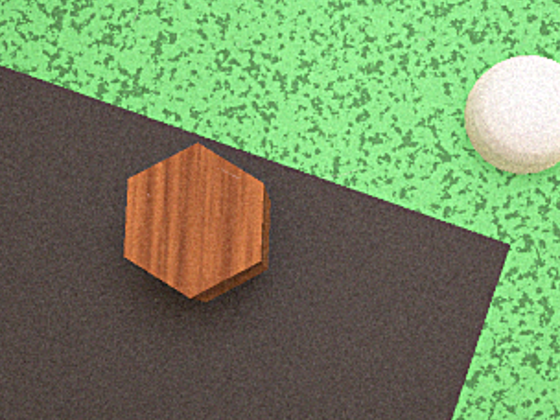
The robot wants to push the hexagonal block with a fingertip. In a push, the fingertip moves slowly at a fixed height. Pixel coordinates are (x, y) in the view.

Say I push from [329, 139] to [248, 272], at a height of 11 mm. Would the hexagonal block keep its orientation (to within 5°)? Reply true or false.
false

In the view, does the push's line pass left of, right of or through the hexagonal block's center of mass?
Right of it

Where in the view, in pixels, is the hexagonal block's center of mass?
[202, 227]
